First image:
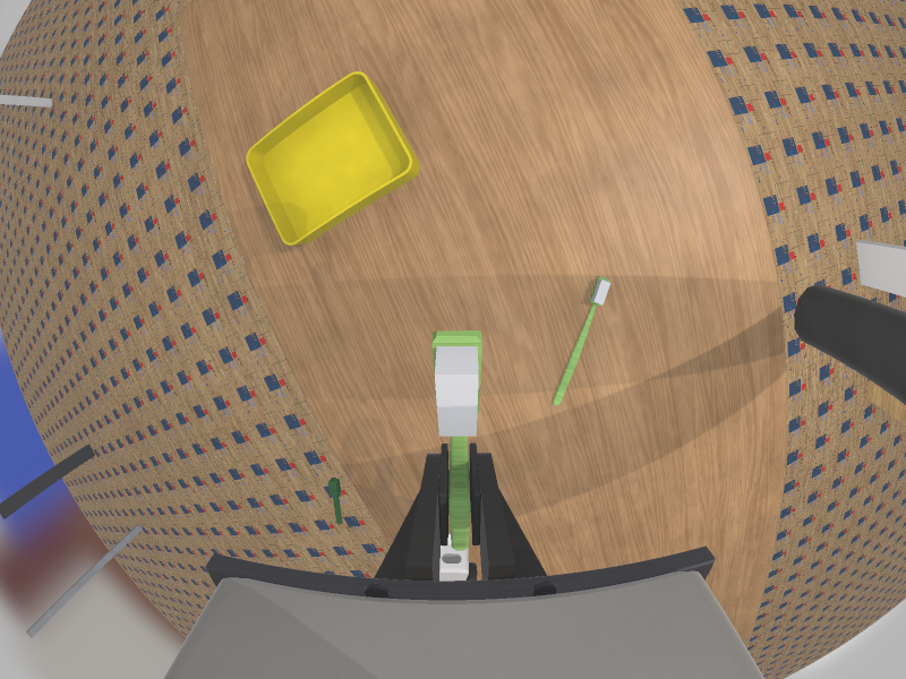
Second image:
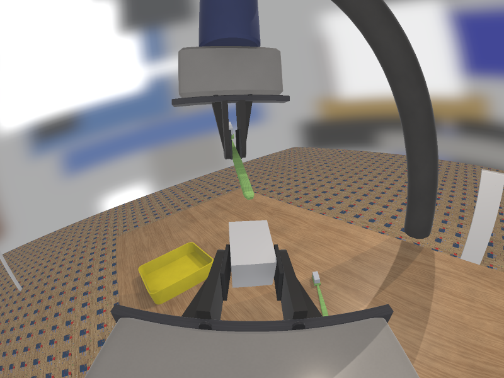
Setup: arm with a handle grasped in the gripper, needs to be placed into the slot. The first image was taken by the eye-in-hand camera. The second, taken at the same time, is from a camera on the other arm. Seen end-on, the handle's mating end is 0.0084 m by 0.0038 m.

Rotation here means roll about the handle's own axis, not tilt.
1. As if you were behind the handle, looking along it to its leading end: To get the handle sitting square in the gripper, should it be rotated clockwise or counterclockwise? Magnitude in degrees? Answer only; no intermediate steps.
Counterclockwise, 1 degree
